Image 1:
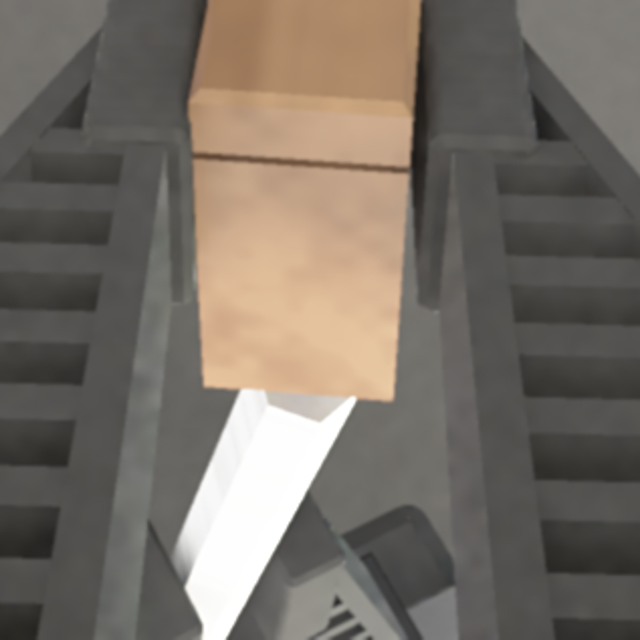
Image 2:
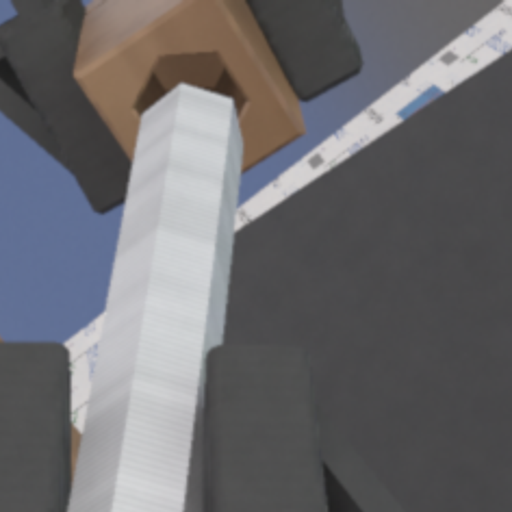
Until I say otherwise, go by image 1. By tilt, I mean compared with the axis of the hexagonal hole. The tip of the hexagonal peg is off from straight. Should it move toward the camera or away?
away
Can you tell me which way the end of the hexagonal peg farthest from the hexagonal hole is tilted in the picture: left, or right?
Left
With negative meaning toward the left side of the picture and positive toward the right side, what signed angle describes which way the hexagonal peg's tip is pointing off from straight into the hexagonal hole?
+12°
